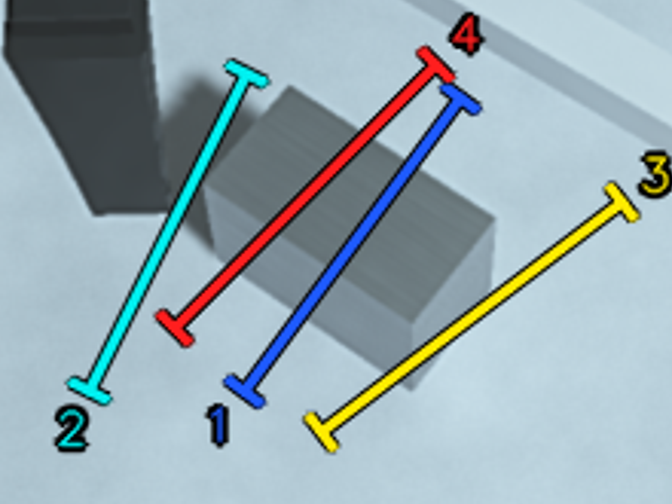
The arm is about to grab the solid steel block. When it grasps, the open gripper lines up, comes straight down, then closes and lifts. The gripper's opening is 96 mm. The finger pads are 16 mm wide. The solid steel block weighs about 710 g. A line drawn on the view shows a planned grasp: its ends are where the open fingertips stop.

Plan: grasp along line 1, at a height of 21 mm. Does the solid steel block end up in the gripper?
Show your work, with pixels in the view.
Open fingertips: [244, 391] and [460, 98]
Way in: clear.
The fingers overlap it by 22 mm from their tips.
Width at the pads: 34 mm
Once gripped, the pads press on it head-on.
Weight: about 710 g
Center of mass: [351, 239], 1 mm horizontally from the middle of where it's gripped
The pads can hold that.
Answer: Yes
